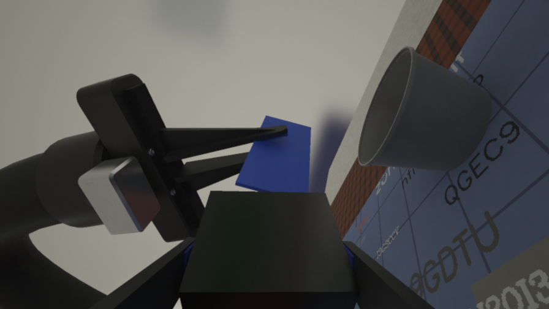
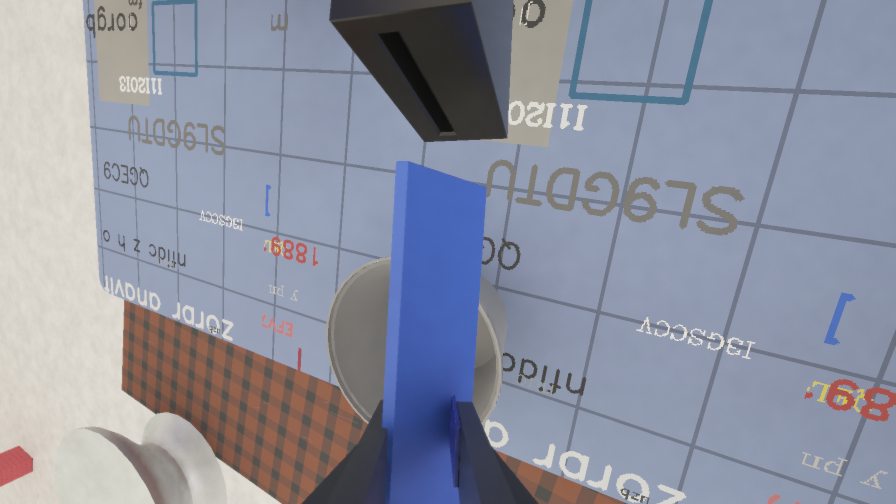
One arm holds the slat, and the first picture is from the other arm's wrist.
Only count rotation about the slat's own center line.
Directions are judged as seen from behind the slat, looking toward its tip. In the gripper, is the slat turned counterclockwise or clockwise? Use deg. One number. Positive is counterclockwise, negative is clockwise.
27
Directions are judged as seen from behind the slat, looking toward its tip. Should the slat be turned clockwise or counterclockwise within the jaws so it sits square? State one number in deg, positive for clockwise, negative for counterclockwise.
27
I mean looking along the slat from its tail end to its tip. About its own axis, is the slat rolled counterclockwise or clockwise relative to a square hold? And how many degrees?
counterclockwise, 27 deg
